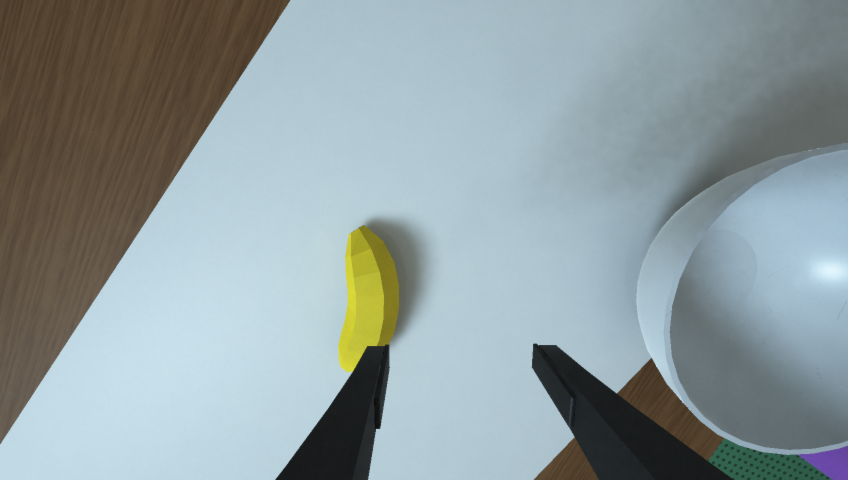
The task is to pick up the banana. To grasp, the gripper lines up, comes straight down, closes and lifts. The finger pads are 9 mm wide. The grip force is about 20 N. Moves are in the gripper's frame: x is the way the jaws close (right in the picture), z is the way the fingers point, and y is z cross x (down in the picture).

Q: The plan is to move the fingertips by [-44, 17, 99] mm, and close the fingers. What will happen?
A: It's held firmly, and lifts cleanly.
